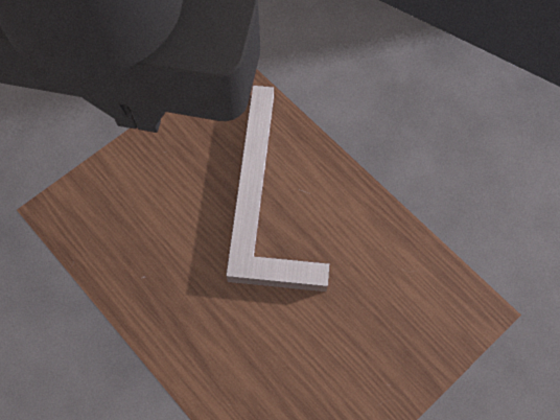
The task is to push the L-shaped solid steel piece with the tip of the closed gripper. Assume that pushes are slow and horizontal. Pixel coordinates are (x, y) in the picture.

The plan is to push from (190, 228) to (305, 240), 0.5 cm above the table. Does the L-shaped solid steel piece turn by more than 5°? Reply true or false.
true
